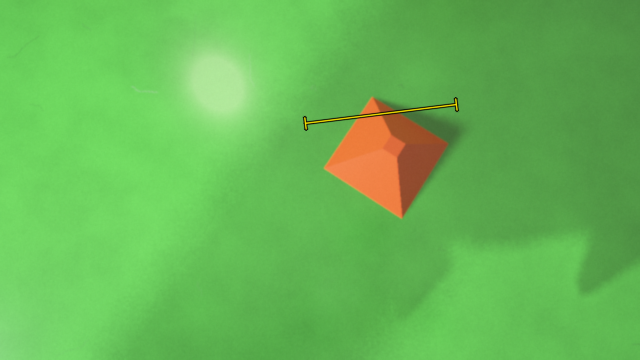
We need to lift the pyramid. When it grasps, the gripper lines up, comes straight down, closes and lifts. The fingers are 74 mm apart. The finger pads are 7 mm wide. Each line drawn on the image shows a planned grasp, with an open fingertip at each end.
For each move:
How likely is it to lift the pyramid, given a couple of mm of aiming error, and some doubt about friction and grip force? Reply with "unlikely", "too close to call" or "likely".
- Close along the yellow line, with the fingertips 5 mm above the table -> unlikely
